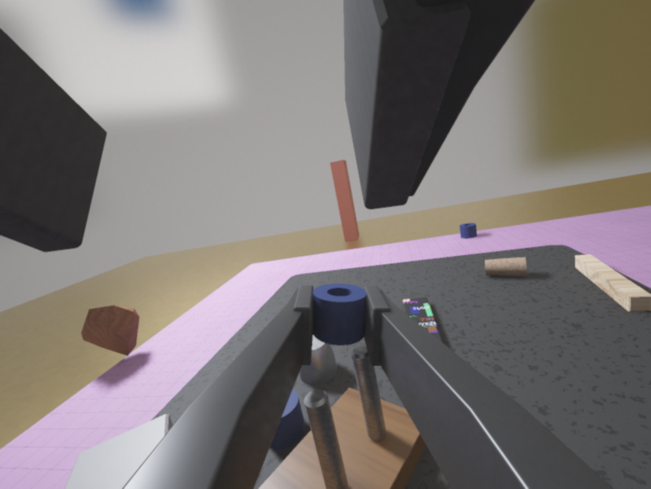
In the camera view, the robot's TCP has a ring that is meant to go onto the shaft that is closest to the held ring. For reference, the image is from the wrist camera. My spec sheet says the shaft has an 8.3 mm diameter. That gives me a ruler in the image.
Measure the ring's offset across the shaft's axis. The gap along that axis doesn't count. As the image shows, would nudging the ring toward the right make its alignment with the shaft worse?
No

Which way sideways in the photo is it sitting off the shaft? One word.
left

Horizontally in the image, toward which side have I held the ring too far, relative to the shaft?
The left.

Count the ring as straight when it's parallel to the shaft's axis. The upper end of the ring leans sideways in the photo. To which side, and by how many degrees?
Right, 12°

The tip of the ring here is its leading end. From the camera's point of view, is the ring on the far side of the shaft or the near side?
The far side

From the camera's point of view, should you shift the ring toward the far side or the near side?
The near side

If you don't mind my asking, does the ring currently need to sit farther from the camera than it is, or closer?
closer
